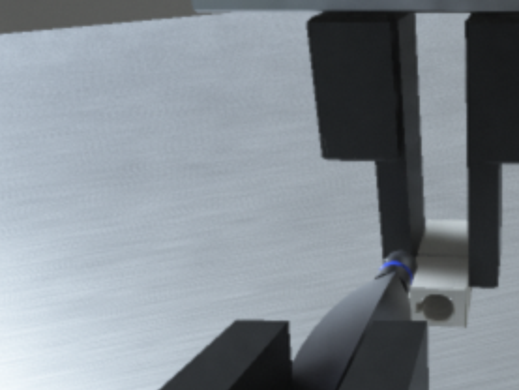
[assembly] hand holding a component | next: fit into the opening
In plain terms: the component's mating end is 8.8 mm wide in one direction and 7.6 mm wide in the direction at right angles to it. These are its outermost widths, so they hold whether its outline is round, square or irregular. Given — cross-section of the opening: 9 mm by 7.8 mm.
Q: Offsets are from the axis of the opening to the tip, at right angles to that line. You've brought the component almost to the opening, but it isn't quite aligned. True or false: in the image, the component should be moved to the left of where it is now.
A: False
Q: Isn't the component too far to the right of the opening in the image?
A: No
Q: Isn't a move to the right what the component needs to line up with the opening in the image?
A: Yes
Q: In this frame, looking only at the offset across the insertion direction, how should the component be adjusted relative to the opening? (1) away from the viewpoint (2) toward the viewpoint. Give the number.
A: 1
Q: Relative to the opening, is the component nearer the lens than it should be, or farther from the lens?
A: Nearer
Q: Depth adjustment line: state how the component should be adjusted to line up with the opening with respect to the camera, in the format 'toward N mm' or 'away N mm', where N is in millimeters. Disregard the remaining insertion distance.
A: away 9.8 mm
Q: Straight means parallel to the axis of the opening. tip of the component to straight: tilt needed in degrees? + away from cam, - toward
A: -14.4°
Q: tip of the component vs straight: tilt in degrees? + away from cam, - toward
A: +14.4°
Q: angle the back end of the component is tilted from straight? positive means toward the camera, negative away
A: +14.4°
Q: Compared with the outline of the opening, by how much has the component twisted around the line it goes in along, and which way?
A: Anticlockwise, 22.4°.
